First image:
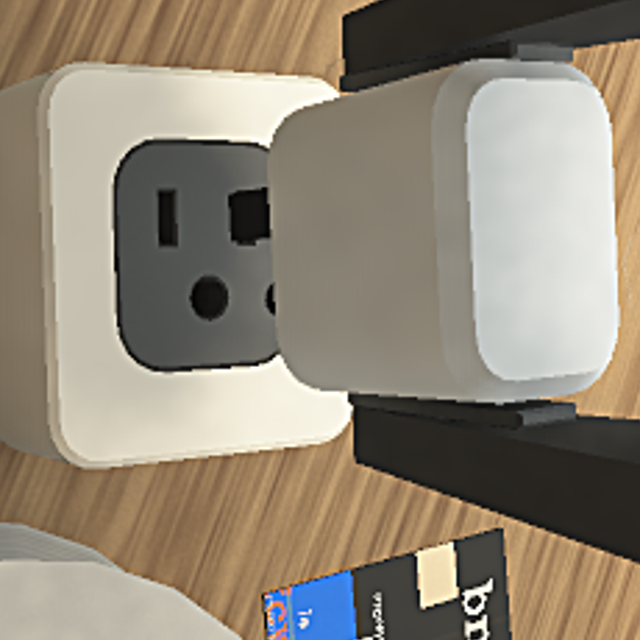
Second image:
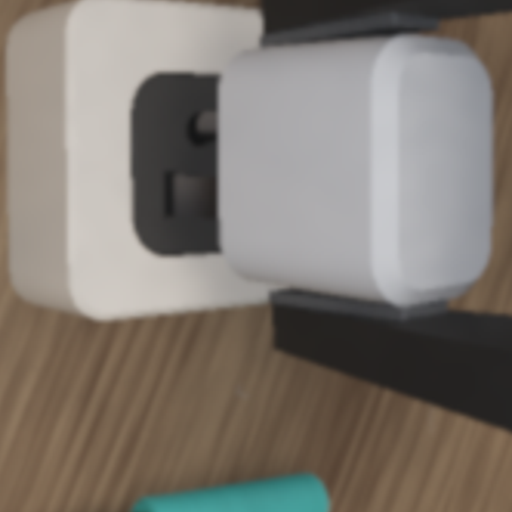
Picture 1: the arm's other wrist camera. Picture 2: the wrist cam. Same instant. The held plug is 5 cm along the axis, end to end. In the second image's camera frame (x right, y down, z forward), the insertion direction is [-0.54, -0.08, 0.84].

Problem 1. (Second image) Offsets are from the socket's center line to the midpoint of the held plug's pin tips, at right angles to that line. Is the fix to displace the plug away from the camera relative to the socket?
Yes
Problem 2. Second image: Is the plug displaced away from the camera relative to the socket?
No
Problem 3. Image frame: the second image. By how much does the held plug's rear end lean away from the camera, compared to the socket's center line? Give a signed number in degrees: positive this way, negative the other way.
2
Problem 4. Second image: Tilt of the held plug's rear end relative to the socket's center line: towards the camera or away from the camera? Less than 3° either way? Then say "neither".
neither
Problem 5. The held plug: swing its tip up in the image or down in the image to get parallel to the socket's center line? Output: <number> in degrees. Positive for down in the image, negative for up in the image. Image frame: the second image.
1
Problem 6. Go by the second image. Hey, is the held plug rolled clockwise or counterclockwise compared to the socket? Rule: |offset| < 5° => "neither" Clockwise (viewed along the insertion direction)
neither
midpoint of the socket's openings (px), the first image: (208, 255)
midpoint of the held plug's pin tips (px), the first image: (275, 255)
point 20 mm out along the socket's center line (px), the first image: (291, 250)
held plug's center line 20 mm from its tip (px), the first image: (365, 246)
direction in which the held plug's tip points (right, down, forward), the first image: [-0.48, -0.02, 0.88]
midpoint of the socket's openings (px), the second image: (201, 164)
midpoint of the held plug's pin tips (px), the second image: (207, 161)
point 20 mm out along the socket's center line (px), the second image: (276, 163)
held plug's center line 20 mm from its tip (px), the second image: (290, 164)
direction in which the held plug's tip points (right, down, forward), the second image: [-0.56, -0.10, 0.82]
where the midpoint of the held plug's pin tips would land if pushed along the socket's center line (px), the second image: (176, 162)
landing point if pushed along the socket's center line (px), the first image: (240, 257)
